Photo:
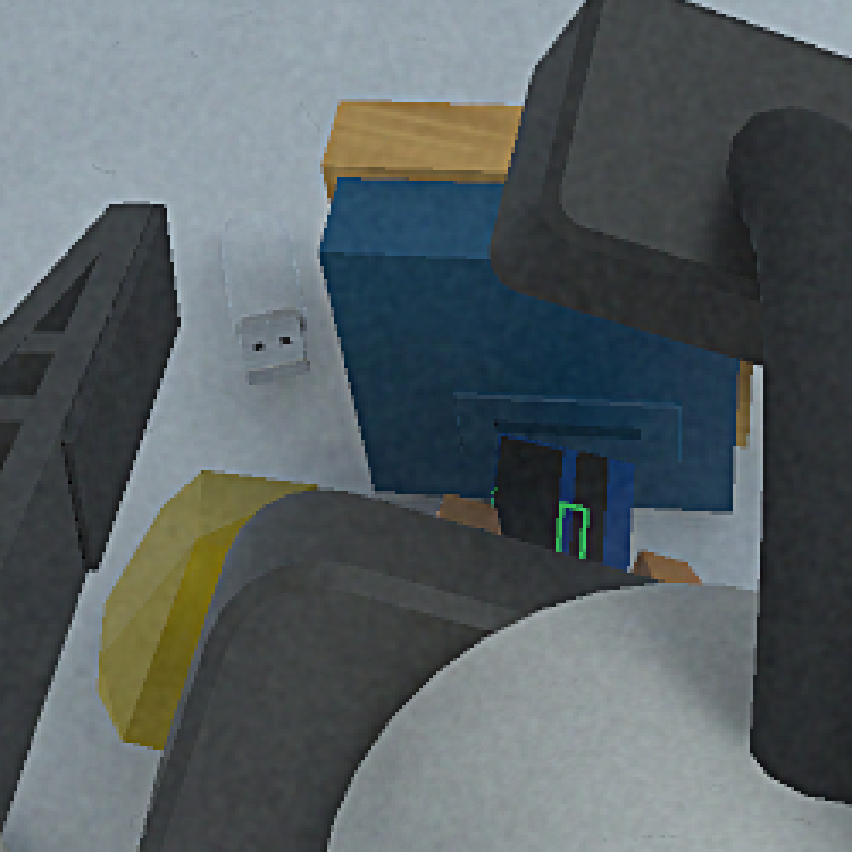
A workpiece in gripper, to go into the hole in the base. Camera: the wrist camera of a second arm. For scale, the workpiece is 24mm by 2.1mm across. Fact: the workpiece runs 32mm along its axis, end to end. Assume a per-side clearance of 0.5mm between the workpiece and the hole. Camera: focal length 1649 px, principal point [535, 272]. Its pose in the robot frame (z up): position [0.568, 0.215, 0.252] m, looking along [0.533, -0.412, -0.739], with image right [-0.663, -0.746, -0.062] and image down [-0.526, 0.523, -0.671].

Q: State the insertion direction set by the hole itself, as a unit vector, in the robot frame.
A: [0.67, -0.74, 0.00]

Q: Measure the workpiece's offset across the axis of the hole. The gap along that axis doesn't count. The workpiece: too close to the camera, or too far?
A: Too far

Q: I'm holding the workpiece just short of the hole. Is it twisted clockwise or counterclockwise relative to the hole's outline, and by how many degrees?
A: Clockwise, 22 degrees.

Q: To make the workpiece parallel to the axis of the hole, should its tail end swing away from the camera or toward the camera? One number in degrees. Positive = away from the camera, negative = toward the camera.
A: -5

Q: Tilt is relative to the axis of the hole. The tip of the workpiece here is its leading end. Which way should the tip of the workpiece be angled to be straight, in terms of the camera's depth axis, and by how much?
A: Away from the camera, 5°

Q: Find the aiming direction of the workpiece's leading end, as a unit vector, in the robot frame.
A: [0.68, -0.73, 0.09]
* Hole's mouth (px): [567, 430]
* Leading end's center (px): [566, 450]
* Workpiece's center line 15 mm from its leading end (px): [560, 529]
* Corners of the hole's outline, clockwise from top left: [494, 421], [641, 428], [641, 440], [495, 432]
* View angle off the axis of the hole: 54°
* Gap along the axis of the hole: 2.6 mm
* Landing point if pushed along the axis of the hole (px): [568, 438]
